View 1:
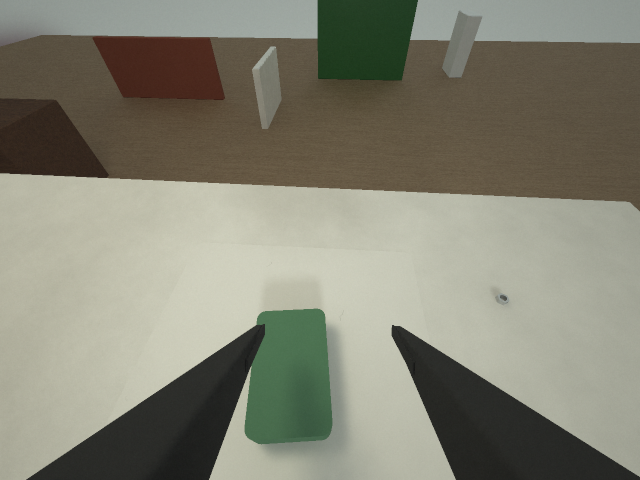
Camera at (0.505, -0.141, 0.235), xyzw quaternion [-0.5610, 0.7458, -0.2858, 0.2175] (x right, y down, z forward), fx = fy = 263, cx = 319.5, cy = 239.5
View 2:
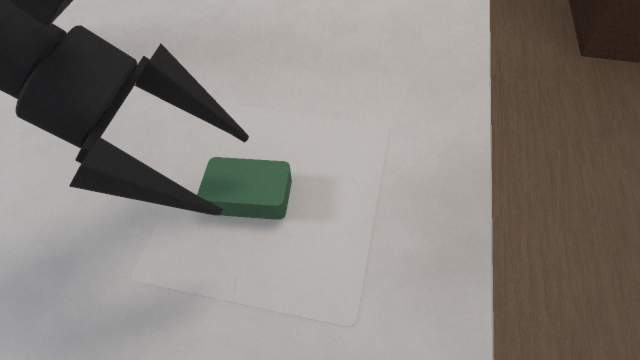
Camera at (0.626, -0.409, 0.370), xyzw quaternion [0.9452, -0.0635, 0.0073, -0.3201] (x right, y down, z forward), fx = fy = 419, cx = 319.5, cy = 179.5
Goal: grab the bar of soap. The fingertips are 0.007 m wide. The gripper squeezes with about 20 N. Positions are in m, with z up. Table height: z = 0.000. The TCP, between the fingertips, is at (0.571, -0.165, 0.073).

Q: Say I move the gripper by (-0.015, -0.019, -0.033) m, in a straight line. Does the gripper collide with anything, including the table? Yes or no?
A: No

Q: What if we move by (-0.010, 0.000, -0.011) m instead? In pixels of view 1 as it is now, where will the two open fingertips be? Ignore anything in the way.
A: (270, 350) and (394, 351)

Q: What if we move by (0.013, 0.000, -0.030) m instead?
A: (268, 329) and (375, 330)
